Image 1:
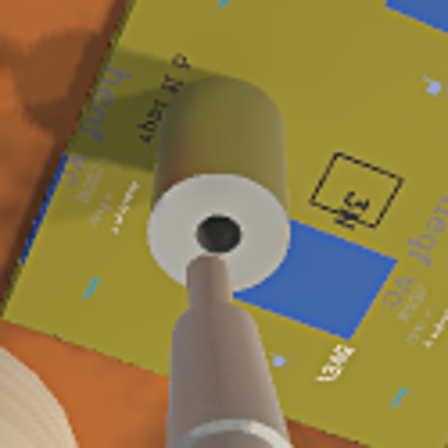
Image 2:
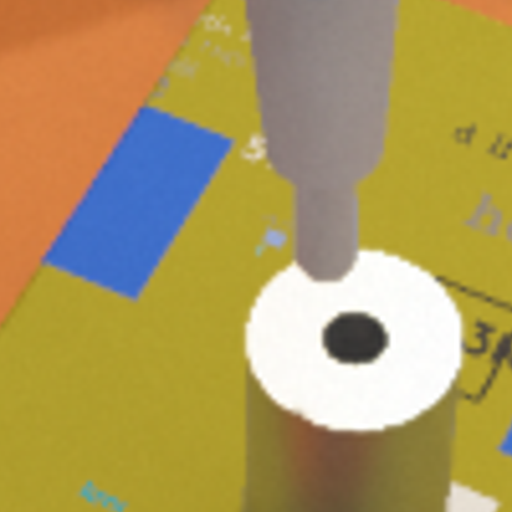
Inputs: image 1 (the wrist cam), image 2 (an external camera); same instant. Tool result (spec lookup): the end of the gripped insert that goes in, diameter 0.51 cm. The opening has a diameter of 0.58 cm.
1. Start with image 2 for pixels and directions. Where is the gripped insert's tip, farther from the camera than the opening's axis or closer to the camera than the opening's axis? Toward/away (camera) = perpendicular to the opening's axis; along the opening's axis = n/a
closer

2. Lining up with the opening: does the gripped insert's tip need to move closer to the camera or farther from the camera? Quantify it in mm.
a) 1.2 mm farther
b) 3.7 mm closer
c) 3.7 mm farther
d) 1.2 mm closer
a
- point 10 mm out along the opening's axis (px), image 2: (358, 269)
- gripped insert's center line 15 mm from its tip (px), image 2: (324, 142)
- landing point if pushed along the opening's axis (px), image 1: (209, 217)

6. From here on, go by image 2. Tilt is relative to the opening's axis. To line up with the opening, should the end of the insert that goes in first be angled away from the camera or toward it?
away

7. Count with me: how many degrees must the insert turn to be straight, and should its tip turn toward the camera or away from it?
5 degrees, away from the camera.
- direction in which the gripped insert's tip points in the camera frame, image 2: [0.00, 0.72, 0.69]
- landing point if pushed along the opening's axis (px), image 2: (323, 349)
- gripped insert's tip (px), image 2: (326, 265)
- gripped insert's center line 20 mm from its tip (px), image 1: (218, 364)
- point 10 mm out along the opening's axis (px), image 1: (217, 278)
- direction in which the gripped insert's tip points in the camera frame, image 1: [0.00, -0.57, 0.82]
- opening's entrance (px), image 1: (218, 234)

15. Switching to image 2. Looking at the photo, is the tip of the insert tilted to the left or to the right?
To the right.

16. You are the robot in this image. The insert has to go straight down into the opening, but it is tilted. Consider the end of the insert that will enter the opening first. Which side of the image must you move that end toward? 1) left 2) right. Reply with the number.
1
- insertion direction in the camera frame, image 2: [-0.04, 0.66, 0.75]
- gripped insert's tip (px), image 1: (206, 269)
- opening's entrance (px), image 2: (354, 338)
